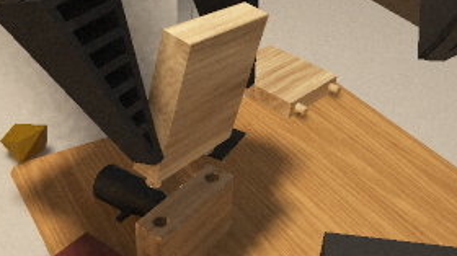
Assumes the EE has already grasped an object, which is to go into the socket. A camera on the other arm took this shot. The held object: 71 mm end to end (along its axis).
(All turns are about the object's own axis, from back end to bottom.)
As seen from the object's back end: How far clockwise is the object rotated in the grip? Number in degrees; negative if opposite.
1
